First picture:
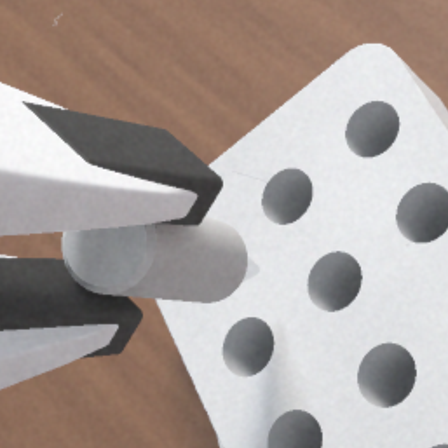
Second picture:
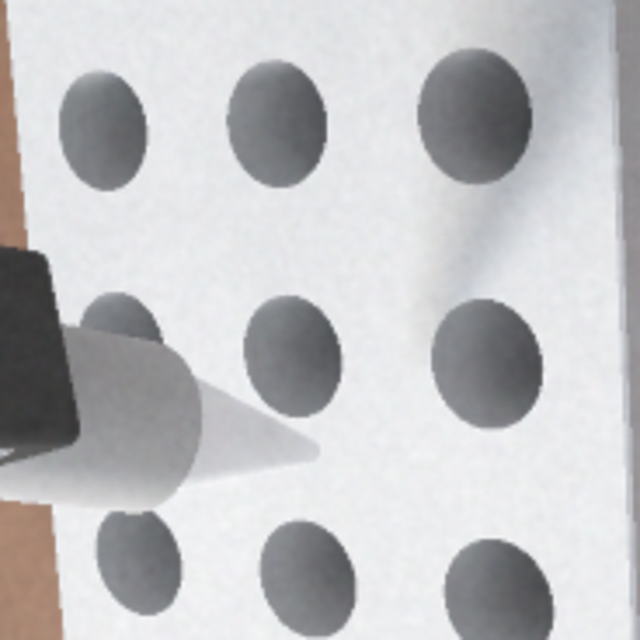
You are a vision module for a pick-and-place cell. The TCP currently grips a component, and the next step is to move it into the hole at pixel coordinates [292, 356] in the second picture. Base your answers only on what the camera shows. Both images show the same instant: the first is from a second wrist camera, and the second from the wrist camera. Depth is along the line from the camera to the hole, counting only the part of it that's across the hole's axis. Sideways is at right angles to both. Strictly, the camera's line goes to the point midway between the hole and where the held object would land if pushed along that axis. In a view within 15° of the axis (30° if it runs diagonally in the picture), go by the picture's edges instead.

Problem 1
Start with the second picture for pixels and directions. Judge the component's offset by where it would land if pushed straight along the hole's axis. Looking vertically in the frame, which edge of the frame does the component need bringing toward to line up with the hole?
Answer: The top edge
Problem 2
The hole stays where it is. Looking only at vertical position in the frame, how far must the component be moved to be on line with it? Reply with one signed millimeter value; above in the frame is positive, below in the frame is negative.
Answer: +9 mm
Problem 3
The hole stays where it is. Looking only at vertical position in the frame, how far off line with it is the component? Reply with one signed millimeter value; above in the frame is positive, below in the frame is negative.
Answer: -9 mm
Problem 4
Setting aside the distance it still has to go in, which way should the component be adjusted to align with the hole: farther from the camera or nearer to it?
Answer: Farther
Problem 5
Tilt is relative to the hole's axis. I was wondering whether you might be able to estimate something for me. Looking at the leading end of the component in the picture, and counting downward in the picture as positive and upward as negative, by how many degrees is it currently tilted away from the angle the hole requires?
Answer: +16°
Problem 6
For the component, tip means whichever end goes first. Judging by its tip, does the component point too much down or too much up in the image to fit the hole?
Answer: down
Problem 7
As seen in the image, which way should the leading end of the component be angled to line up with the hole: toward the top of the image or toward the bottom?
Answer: top
